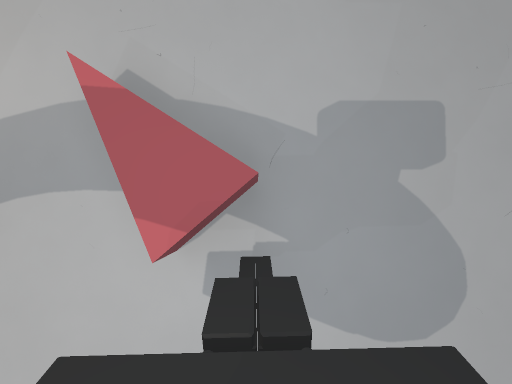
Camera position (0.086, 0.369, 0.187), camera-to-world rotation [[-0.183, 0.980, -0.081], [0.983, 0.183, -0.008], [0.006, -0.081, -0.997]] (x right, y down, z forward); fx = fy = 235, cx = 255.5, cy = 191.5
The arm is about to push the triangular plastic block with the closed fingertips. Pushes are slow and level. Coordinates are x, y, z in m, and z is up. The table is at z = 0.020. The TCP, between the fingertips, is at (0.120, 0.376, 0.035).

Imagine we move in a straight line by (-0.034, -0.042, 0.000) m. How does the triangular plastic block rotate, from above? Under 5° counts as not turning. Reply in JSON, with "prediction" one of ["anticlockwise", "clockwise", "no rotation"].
{"prediction": "no rotation"}
